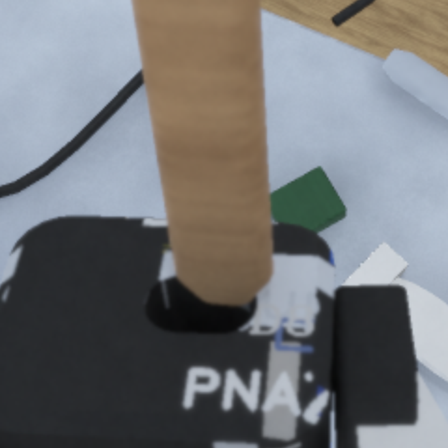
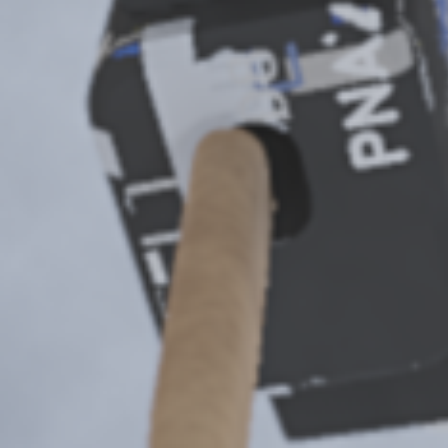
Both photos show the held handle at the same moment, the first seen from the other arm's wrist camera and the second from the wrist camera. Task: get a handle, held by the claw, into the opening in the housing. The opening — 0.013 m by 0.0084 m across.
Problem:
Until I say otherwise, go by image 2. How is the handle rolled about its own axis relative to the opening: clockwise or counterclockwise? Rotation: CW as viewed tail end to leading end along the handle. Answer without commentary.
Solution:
Clockwise

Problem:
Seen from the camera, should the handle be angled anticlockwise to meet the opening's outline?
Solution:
Yes

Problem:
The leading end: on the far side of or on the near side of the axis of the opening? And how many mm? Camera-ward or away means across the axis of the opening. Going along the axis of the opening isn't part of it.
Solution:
Near side, 2 mm

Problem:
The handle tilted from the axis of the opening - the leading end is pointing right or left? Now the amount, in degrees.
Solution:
0 degrees

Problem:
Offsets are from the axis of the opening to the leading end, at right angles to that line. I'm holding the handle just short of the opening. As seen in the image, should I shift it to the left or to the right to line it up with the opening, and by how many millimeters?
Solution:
To the right, 3 mm

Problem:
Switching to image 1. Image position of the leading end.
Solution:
[226, 290]

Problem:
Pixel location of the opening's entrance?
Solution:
[201, 303]

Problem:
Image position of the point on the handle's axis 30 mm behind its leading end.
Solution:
[205, 87]

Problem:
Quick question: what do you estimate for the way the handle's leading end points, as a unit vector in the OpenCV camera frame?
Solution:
[0.01, 0.66, 0.75]

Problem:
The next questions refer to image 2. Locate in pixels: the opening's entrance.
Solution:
[263, 183]

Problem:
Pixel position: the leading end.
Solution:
[236, 162]

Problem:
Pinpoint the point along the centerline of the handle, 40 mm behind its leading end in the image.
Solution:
[204, 402]

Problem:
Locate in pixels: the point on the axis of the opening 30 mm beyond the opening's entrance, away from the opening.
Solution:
[244, 356]

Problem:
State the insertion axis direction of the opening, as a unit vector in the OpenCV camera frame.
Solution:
[0.00, -0.63, 0.78]

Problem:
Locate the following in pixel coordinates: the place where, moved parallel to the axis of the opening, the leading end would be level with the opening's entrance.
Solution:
[236, 161]

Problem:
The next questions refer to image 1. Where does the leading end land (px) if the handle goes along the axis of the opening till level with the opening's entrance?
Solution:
[226, 291]

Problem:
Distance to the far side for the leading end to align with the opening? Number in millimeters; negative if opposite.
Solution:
-1

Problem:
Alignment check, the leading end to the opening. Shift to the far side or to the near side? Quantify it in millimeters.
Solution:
Near side, 1 mm
